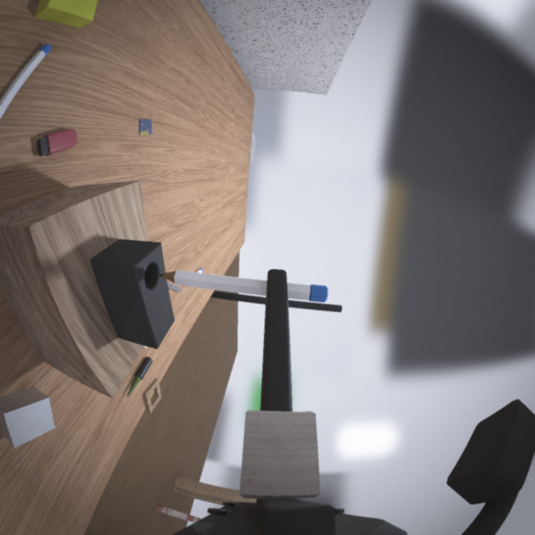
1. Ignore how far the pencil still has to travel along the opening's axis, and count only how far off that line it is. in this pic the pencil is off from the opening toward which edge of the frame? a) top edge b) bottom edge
a
